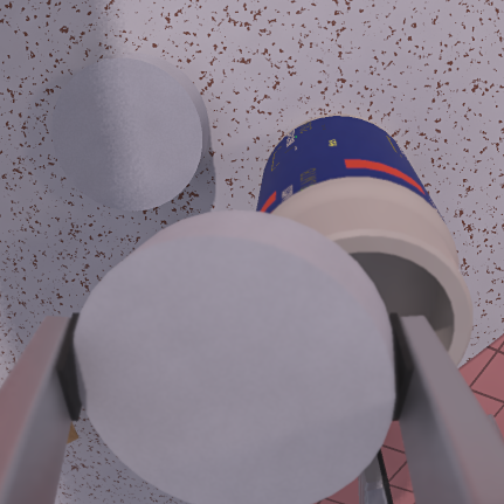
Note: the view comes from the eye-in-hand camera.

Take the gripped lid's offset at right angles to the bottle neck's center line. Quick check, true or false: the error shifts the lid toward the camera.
True
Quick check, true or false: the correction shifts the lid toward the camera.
False
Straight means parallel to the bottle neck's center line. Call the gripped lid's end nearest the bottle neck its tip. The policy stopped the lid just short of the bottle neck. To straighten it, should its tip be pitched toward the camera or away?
Its tip should be pitched toward the camera.
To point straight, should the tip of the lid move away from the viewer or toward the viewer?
toward
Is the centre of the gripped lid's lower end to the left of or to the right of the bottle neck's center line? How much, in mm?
Left, 24.1 mm
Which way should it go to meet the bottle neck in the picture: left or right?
Right
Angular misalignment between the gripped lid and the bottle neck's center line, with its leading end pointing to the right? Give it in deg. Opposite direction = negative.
+6.4
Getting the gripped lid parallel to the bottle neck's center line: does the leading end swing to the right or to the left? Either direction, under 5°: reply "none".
Left
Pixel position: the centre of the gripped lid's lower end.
(244, 350)
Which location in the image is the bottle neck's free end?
(361, 337)
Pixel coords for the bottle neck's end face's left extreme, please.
(249, 338)
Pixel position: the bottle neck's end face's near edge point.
(364, 235)
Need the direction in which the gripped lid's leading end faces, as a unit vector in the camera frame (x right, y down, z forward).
[0.22, -0.12, 0.97]
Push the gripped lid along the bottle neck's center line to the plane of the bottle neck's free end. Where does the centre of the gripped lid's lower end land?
(251, 307)
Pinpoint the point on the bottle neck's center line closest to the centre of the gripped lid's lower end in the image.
(367, 382)
